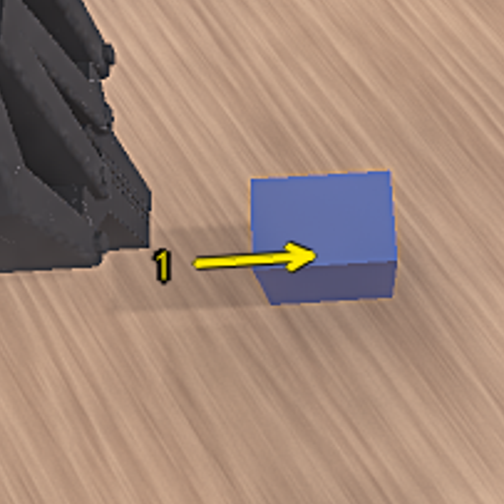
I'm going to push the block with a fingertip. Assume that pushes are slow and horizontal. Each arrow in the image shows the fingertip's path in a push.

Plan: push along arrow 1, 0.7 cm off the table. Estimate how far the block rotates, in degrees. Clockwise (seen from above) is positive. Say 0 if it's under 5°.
0
